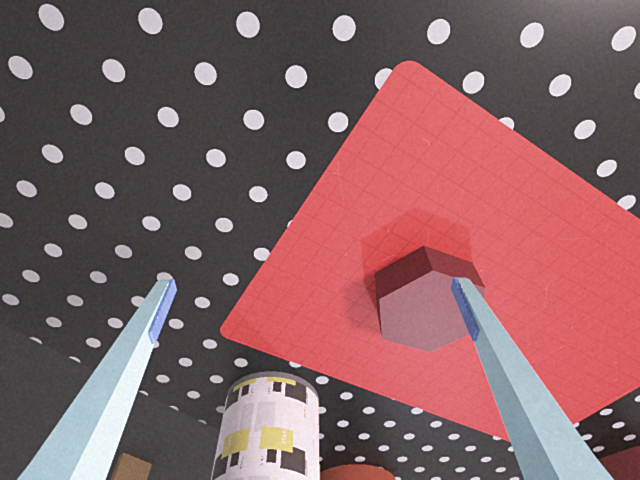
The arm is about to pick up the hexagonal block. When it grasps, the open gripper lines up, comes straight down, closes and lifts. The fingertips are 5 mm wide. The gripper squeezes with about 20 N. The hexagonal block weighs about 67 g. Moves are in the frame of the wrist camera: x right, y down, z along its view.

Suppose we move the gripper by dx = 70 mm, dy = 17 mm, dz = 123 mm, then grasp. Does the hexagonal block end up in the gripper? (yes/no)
yes
